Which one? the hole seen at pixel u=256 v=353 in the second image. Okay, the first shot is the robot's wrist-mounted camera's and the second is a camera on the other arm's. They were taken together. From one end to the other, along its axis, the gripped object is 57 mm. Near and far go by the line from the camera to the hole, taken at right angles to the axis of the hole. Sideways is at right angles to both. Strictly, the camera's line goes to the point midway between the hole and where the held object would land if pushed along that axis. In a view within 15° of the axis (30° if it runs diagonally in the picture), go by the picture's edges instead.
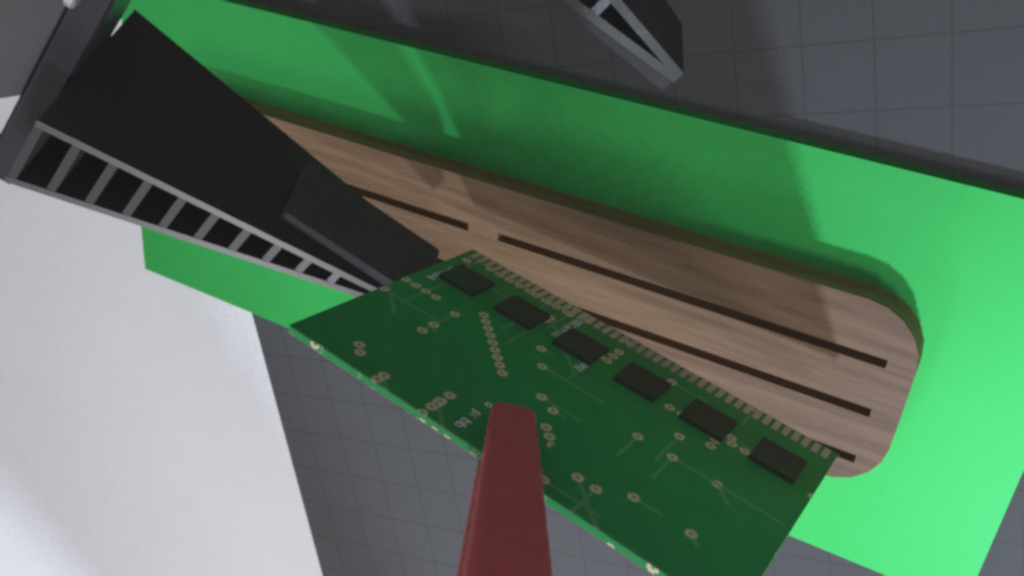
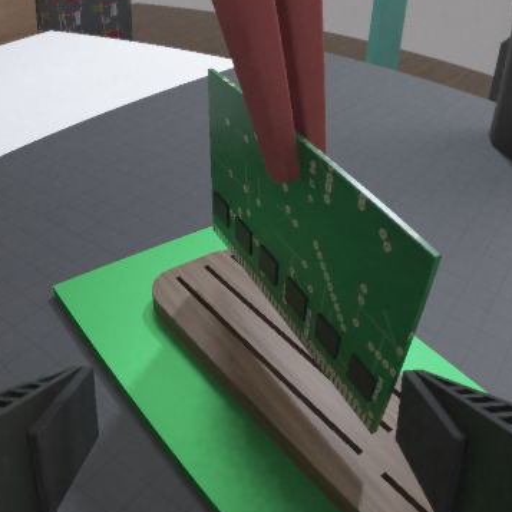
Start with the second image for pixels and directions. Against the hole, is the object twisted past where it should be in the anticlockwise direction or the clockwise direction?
clockwise
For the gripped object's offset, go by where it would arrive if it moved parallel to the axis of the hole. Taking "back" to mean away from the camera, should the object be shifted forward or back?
forward
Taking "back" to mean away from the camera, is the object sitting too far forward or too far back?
too far back
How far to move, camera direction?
4 mm toward the camera.
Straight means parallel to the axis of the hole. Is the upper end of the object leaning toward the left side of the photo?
Yes
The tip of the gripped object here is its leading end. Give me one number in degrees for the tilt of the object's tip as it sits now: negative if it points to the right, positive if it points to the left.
-1.6°
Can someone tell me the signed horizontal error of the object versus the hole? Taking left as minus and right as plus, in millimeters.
+6 mm
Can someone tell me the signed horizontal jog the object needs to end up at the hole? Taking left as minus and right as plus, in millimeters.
-6 mm
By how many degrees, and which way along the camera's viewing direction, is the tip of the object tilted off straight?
6.3° away from the camera
